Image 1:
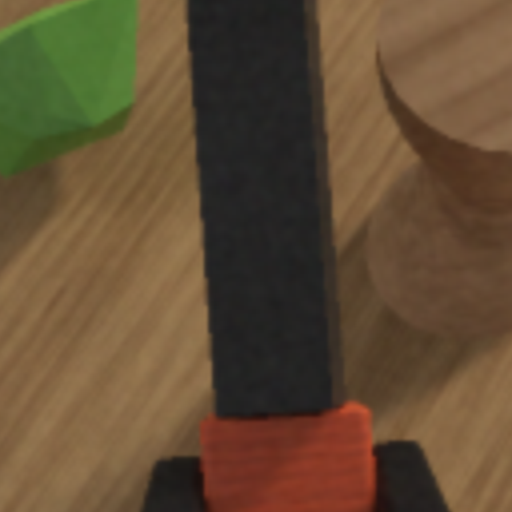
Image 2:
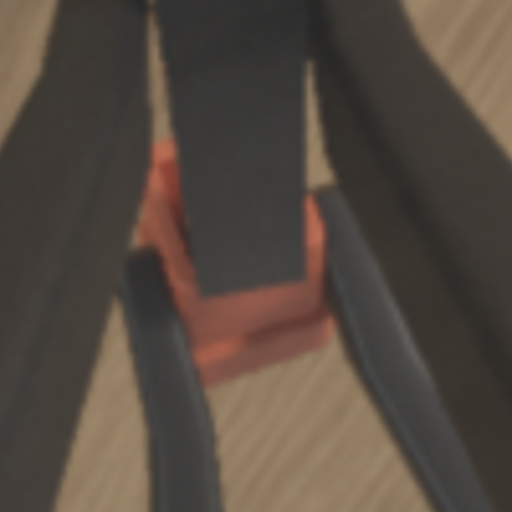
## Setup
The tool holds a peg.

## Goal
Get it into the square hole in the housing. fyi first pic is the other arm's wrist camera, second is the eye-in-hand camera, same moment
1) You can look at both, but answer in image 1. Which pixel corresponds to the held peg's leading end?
(283, 411)
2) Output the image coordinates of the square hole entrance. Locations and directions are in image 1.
(284, 411)
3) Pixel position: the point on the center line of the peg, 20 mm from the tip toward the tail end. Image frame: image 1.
(270, 229)
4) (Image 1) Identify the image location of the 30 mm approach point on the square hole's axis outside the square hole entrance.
(264, 149)
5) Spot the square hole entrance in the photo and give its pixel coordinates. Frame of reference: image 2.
(225, 193)
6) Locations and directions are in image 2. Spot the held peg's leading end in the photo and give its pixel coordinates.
(242, 239)
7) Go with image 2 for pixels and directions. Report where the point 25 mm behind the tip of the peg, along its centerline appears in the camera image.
(235, 149)
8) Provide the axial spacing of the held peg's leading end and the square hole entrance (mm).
0.2 mm
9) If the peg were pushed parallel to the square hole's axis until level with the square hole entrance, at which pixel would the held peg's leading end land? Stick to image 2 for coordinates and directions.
(242, 240)
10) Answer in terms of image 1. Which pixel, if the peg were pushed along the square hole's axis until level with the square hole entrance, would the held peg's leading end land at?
(283, 413)
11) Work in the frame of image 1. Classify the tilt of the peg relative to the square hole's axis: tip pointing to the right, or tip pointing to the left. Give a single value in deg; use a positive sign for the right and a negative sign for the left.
0
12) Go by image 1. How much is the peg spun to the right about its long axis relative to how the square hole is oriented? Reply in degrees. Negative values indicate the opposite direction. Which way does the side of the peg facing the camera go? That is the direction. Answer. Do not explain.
-9
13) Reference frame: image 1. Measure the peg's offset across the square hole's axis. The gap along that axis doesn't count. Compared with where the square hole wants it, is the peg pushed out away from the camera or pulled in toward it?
Pulled in
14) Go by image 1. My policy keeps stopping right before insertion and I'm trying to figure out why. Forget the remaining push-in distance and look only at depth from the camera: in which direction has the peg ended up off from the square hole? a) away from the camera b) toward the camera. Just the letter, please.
b
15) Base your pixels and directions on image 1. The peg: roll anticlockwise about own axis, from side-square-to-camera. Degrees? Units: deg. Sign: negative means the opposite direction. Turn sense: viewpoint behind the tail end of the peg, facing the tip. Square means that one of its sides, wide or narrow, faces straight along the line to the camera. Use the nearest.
-9
